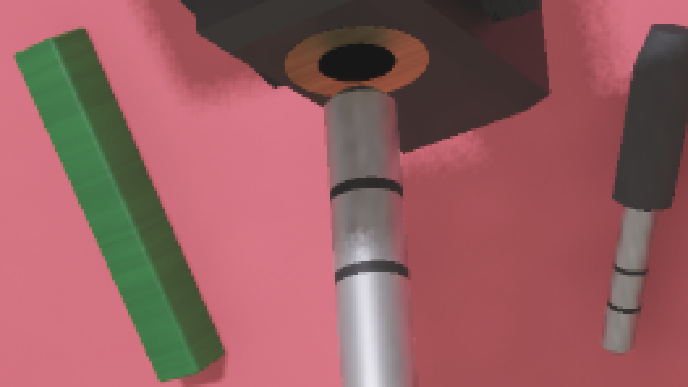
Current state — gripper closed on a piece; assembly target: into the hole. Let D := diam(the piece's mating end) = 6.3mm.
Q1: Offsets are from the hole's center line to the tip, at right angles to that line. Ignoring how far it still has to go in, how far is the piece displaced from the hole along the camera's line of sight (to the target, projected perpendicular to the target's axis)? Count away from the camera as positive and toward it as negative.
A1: +2.1 mm

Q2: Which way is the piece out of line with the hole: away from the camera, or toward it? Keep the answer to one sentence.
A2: It is out of line away from the camera.

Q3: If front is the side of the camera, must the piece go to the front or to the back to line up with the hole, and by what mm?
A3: To the front, 2.1 mm.
